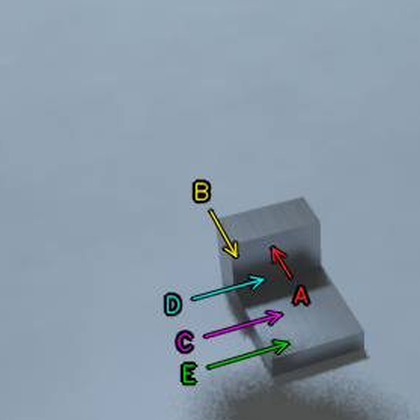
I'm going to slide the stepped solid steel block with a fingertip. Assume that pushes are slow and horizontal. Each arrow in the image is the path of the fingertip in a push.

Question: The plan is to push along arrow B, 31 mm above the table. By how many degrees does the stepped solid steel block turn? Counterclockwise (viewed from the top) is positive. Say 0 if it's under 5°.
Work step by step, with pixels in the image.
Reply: The push goes from (210, 210) to (235, 256).
In the image, it goes mostly down.
The center of mass is at (281, 278). Projected to the push's height, it's at (279, 251).
The push's line passes left of the center of mass.
Pushing down, left of the center of mass, turns it counterclockwise.
Answer: 30
